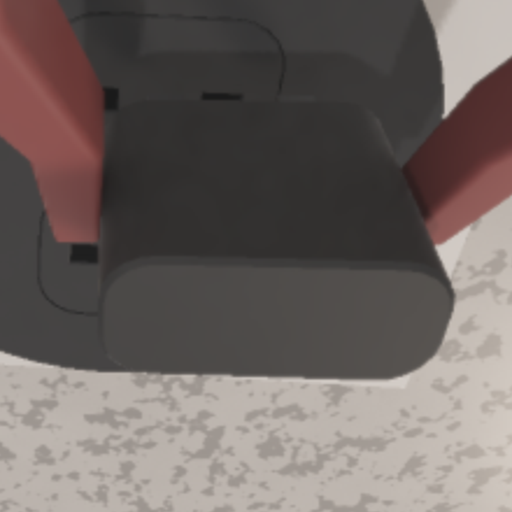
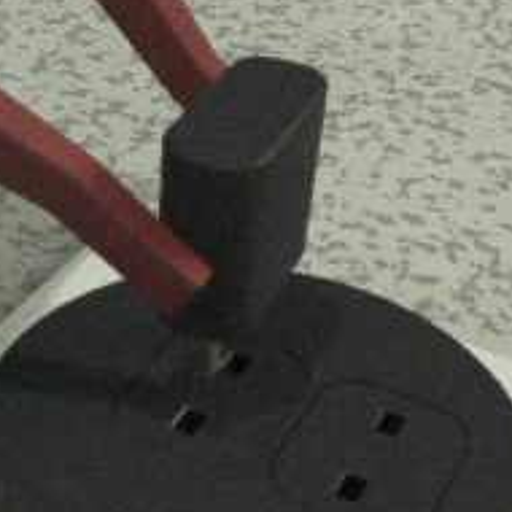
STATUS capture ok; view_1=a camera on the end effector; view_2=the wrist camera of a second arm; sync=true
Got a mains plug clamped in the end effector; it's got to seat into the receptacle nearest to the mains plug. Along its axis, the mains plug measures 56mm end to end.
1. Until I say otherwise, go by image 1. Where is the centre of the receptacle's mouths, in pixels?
x=159, y=102

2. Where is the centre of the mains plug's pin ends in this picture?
x=229, y=103

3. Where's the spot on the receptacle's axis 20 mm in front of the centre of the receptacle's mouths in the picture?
x=164, y=164

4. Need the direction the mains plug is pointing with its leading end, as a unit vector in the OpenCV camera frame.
[0.07, -0.61, 0.79]

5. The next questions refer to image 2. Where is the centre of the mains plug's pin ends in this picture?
x=226, y=341

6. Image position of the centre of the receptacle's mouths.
x=213, y=391

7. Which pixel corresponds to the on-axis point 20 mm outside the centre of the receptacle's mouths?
x=221, y=317

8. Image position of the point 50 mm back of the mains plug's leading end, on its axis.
x=246, y=135

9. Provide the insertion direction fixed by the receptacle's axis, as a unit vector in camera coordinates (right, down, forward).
[-0.05, 0.71, 0.70]

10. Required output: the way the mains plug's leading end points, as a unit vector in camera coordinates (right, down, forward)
[-0.04, 0.71, 0.71]

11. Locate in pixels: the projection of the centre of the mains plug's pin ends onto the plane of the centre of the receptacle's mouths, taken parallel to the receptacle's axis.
x=225, y=357

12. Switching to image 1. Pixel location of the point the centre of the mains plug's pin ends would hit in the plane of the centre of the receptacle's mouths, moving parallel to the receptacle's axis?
x=226, y=91

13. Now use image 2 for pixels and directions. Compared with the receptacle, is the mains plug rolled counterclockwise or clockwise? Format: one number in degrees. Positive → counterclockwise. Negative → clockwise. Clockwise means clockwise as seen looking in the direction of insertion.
3

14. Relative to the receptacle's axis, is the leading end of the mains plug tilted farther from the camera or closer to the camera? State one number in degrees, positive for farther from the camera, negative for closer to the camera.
1

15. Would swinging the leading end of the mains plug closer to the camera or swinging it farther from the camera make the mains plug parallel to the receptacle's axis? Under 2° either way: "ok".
ok

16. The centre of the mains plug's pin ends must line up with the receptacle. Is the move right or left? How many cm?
left, 0.2 cm

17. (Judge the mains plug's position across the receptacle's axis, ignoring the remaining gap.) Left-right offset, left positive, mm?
-2 mm

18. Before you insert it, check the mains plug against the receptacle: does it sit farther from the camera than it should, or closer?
Farther

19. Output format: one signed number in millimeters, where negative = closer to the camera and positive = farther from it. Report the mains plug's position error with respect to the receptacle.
12

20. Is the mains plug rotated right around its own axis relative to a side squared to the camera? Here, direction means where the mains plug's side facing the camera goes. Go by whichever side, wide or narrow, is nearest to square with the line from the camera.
no

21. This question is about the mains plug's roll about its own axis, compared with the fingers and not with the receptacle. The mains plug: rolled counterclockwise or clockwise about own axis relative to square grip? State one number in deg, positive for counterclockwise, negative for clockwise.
0

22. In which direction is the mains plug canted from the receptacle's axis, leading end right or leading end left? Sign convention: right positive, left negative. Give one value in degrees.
1
